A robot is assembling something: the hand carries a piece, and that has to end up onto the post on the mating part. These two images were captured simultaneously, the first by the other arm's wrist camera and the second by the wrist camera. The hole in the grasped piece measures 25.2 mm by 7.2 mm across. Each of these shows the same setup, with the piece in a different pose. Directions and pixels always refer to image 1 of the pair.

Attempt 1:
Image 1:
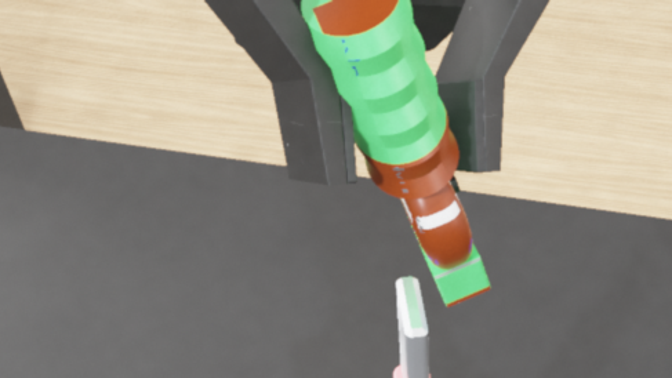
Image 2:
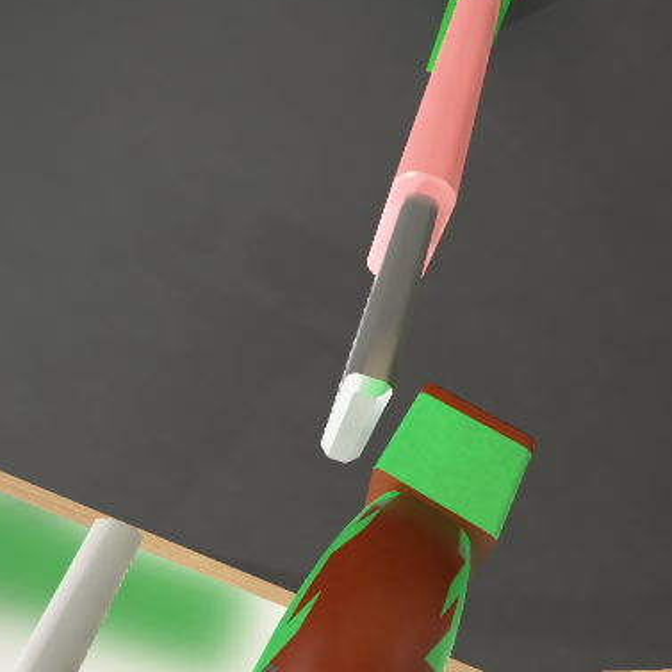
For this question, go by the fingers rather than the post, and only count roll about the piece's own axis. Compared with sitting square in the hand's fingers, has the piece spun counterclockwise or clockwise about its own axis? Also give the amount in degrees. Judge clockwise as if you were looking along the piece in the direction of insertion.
14° clockwise

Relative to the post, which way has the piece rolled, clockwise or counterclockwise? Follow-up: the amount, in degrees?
7° counterclockwise

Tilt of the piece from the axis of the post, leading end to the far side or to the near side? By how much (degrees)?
3° to the far side

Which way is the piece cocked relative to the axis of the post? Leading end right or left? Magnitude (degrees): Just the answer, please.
16° right

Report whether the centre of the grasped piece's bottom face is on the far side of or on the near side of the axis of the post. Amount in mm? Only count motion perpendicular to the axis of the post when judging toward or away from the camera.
9.9 mm to the far side
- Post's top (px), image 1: (411, 301)

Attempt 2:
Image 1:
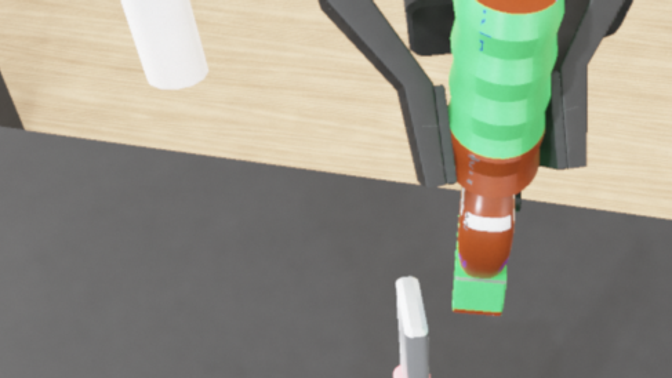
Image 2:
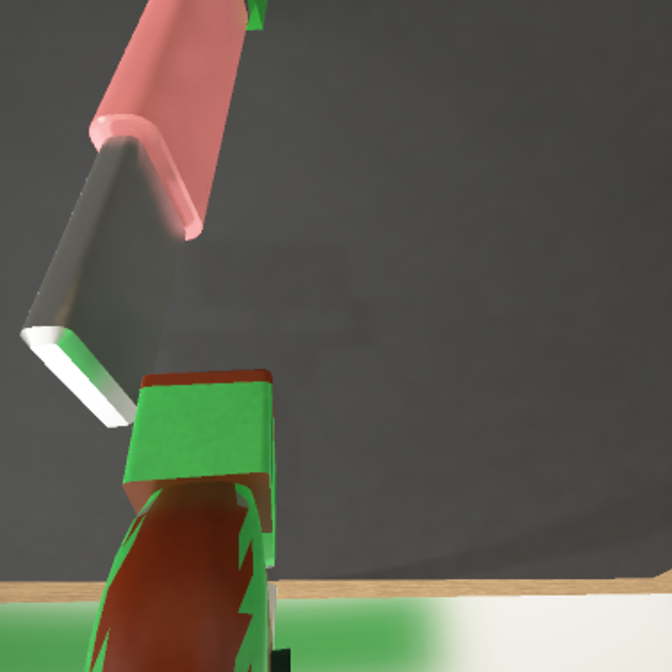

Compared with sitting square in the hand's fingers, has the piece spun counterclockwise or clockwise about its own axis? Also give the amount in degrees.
13° clockwise

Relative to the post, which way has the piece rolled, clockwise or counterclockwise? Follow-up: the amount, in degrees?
12° clockwise

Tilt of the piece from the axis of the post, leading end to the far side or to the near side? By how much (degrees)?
0°

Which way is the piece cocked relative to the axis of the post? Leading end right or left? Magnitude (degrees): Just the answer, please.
3° left

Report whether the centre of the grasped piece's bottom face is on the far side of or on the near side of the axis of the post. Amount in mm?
1.8 mm to the far side
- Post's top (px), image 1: (411, 301)

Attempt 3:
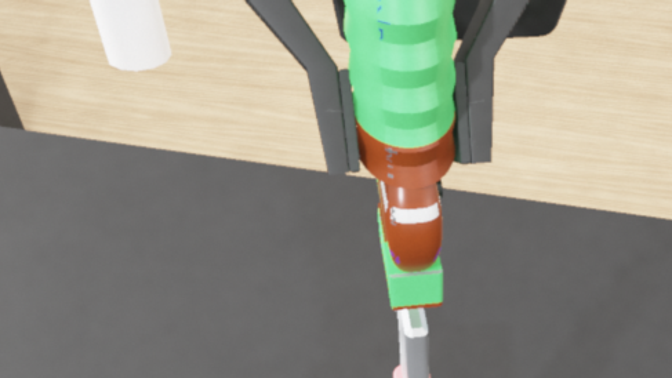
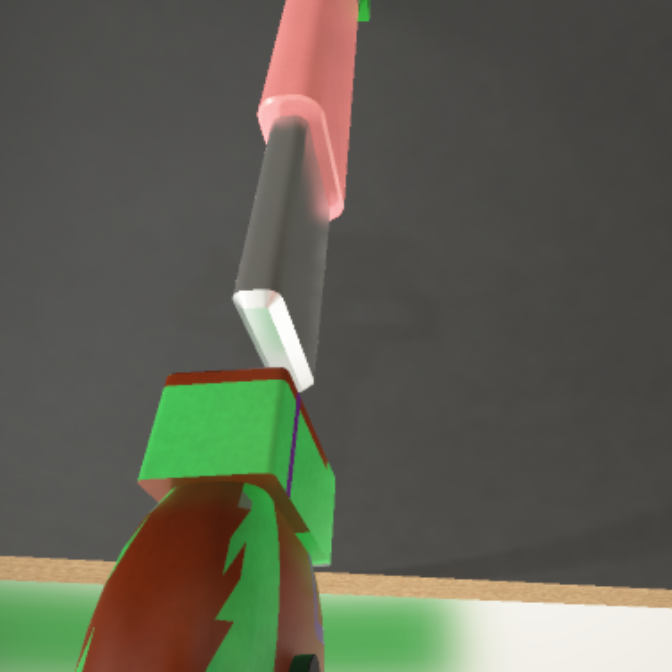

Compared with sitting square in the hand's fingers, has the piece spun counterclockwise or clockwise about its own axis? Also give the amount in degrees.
0°

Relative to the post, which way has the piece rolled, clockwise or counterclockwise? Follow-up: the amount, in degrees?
0°

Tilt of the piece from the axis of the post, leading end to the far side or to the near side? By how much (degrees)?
0°

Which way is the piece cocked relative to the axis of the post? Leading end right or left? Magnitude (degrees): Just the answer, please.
0°

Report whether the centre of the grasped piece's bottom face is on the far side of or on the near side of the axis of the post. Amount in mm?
0.0 mm
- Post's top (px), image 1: (411, 301)

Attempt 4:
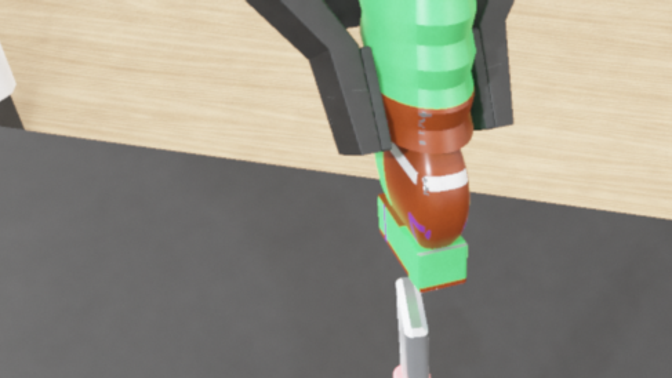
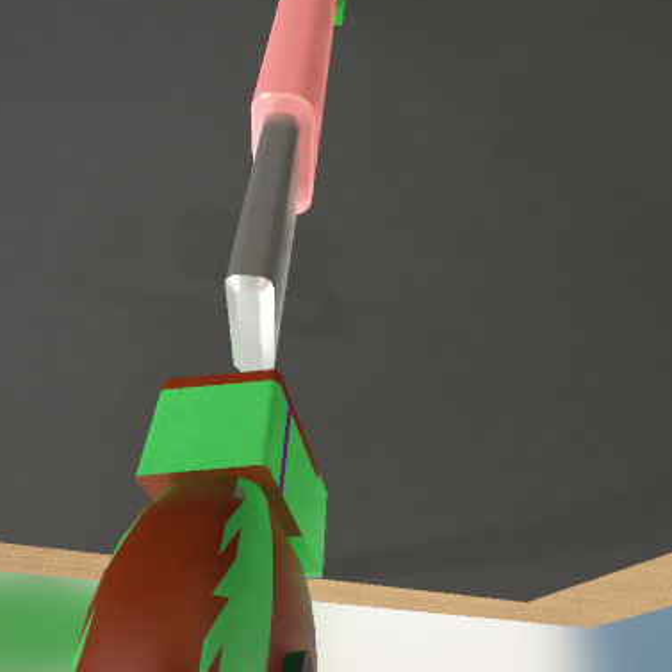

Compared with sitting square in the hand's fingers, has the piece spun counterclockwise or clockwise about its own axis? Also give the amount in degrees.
0°

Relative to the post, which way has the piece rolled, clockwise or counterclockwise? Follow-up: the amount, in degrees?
13° counterclockwise

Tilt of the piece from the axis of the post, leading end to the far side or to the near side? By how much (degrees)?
5° to the near side

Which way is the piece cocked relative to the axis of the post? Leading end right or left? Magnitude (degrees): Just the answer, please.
0°

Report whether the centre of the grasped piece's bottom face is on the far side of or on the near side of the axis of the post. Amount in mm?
0.4 mm to the far side
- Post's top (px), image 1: (411, 301)

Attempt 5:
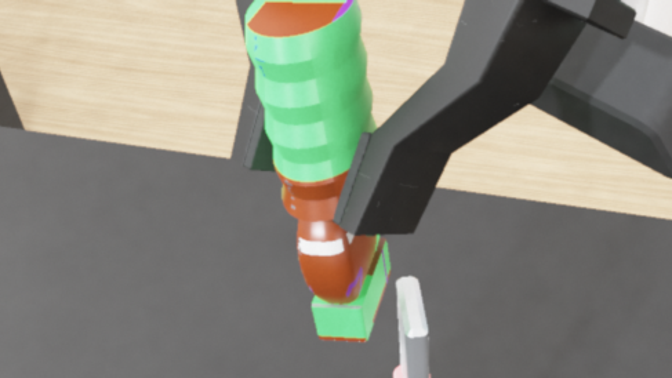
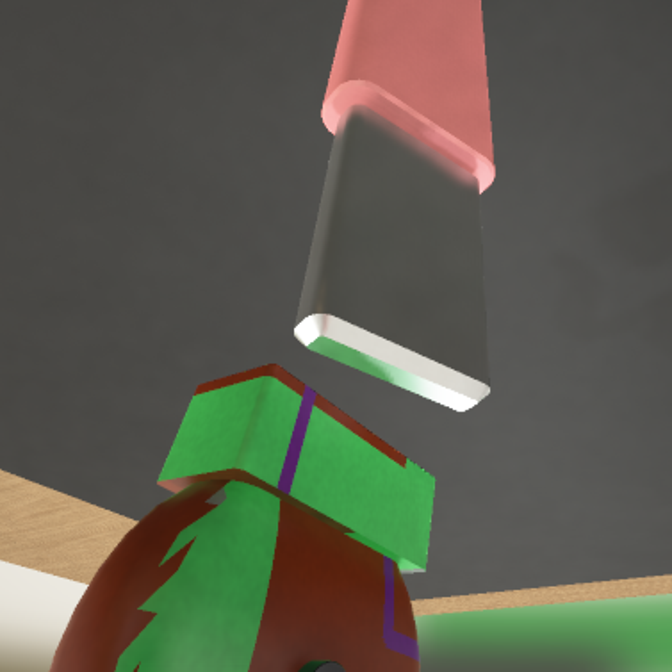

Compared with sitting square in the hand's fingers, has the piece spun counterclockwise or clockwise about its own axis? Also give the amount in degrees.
31° counterclockwise

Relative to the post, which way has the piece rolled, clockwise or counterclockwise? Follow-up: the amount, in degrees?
18° clockwise

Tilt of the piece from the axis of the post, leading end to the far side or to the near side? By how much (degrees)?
4° to the near side

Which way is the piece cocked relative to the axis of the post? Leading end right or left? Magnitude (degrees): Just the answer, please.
4° right

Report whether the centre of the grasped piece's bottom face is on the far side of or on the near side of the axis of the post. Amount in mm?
1.1 mm to the near side
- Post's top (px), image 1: (411, 301)

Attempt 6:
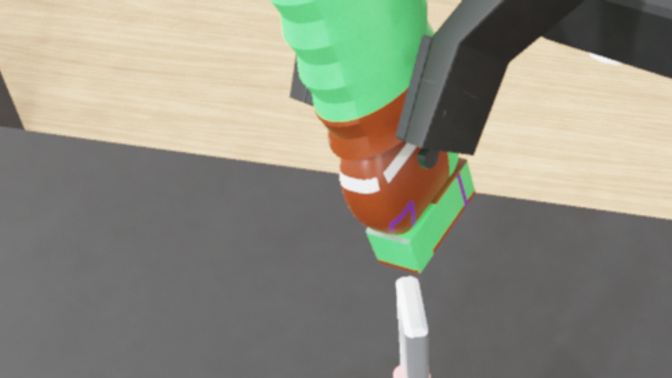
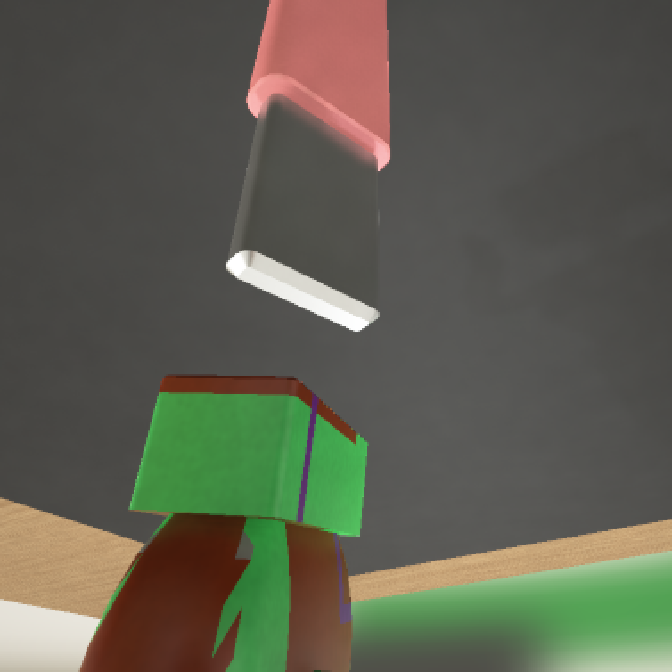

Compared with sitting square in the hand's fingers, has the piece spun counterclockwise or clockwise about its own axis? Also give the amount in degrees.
4° counterclockwise

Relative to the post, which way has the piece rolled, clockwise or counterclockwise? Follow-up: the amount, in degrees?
39° clockwise

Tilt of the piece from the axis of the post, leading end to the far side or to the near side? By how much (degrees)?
7° to the far side

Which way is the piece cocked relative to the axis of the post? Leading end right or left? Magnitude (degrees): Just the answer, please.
13° right

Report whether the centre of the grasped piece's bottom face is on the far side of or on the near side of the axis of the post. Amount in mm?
5.7 mm to the far side
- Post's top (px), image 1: (411, 301)
